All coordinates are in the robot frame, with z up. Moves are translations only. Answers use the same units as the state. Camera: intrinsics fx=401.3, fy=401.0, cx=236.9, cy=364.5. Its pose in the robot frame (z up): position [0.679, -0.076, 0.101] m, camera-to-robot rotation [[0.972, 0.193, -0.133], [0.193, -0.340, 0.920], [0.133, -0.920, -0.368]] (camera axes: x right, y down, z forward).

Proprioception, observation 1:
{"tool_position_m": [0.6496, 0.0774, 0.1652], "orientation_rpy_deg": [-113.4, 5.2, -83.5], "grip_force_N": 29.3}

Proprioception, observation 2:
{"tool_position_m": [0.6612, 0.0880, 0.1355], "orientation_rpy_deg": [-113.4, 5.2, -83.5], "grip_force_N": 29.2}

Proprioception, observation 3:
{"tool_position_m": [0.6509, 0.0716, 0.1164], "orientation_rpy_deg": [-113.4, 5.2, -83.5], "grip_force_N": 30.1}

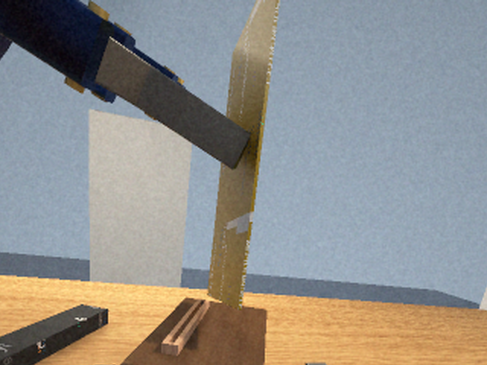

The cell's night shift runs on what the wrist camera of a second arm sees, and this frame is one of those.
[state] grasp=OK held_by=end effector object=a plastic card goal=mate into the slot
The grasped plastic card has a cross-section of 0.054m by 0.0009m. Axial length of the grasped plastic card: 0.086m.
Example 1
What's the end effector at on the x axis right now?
0.6509

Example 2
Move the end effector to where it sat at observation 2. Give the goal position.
[0.6612, 0.0880, 0.1355]
